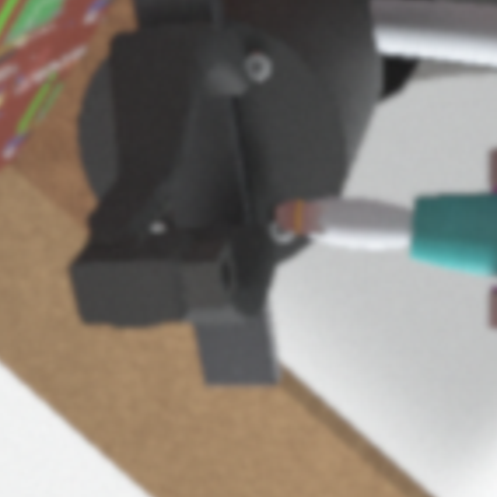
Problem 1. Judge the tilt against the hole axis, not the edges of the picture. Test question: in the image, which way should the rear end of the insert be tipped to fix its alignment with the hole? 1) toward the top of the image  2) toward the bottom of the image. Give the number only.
1
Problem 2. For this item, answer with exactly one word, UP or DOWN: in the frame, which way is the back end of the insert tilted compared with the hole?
DOWN
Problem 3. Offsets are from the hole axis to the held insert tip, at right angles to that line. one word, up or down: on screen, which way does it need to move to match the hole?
down
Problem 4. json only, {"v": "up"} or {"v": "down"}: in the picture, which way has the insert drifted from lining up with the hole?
{"v": "up"}
